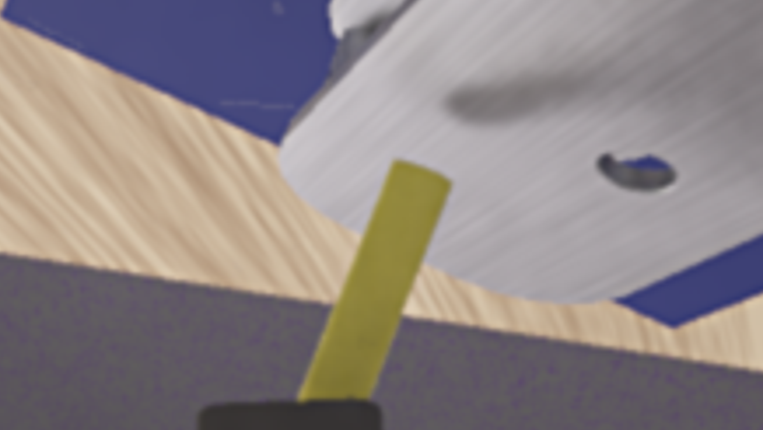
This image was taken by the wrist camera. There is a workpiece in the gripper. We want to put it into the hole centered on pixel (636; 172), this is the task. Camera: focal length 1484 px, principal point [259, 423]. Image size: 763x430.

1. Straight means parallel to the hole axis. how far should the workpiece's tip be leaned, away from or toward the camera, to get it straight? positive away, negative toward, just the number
+15°
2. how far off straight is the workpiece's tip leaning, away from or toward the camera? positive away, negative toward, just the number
-15°
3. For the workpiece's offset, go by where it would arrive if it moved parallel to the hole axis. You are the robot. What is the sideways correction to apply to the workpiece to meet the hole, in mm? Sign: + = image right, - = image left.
+15.8 mm
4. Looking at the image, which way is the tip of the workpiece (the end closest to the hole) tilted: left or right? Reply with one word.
right
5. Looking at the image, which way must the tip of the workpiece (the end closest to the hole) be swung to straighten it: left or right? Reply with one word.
left
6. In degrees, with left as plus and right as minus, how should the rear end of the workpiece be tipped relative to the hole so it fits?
-5°
